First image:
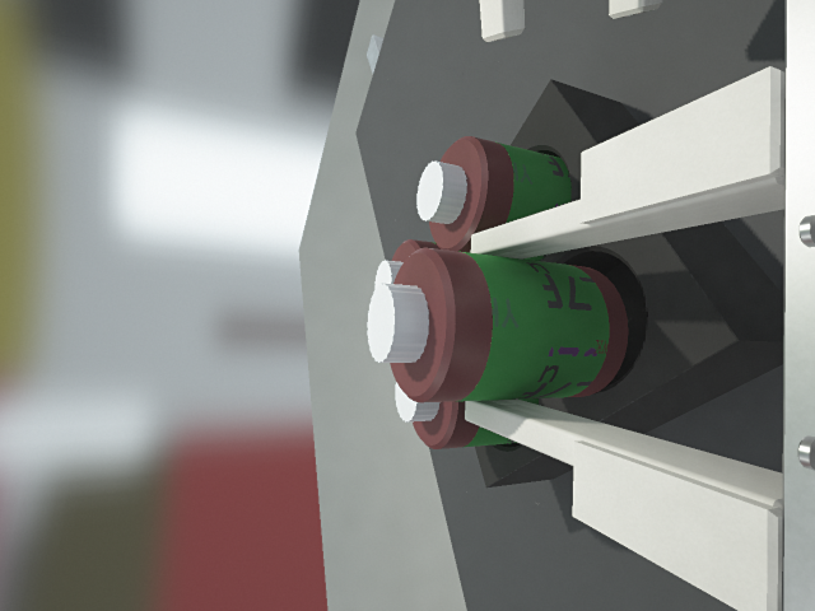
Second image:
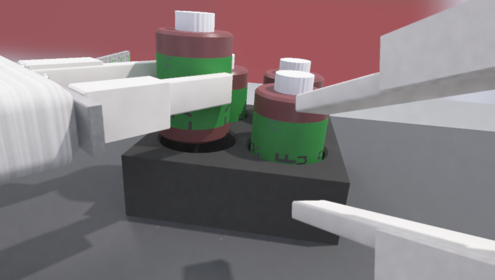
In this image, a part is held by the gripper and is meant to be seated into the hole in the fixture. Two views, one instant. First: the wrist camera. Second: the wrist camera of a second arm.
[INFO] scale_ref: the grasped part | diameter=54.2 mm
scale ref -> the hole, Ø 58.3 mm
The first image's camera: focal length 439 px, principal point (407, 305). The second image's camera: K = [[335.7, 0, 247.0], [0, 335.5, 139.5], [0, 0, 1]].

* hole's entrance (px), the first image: (581, 319)
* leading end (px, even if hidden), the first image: (576, 331)
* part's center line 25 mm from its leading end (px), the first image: (528, 329)
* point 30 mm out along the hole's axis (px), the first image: (524, 315)
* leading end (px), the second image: (194, 131)
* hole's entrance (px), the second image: (198, 136)
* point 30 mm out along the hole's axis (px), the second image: (198, 99)
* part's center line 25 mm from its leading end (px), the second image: (194, 100)
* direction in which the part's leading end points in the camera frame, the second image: [-0.06, 0.93, 0.37]
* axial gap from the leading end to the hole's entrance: 3.0 mm
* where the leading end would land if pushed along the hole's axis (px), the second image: (194, 135)
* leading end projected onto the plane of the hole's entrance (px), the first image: (581, 331)
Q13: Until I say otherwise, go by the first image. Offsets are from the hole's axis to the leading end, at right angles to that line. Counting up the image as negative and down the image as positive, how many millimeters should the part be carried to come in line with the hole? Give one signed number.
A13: -5.1 mm
